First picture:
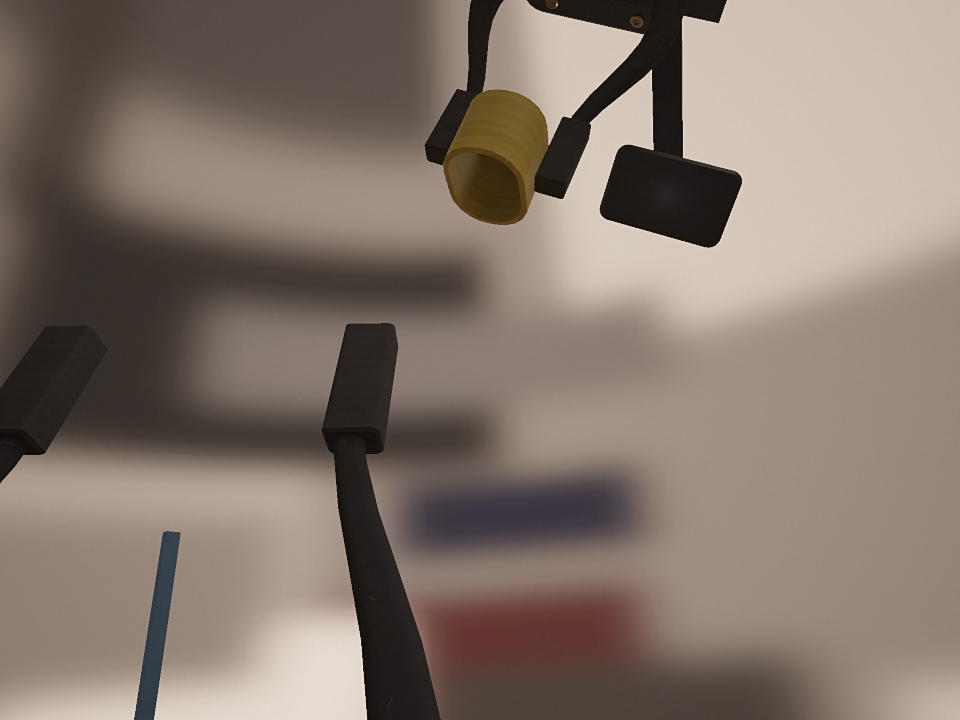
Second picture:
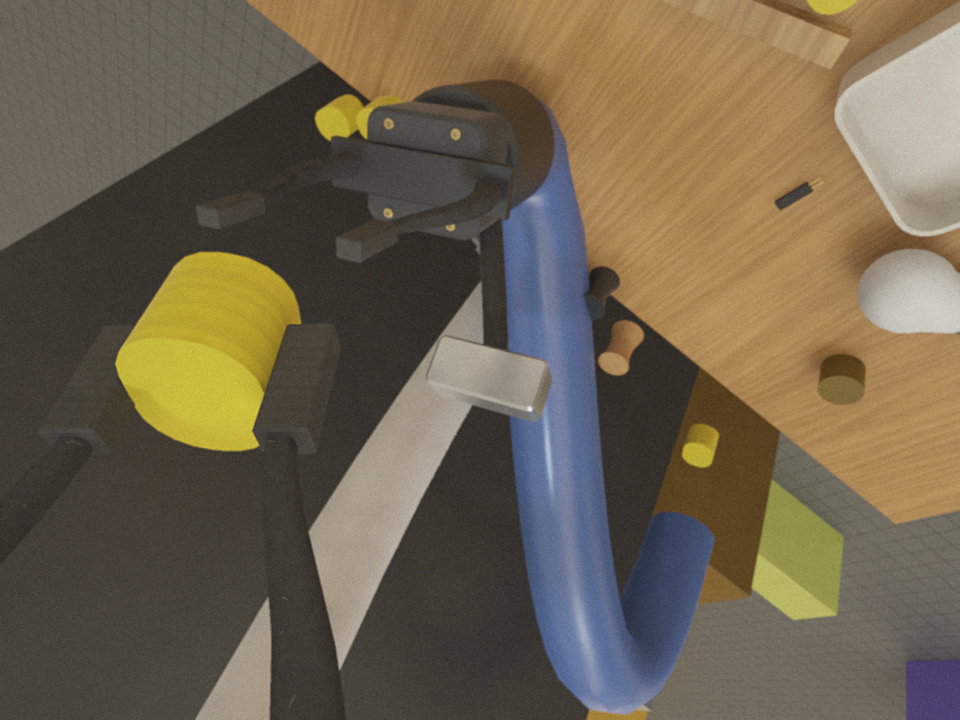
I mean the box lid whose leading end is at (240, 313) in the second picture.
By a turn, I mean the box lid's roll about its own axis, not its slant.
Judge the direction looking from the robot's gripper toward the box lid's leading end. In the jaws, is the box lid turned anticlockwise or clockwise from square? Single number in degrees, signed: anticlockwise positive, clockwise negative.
-7

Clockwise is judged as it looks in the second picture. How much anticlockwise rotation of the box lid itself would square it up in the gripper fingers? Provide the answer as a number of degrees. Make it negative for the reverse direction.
7

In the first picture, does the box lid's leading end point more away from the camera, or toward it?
toward
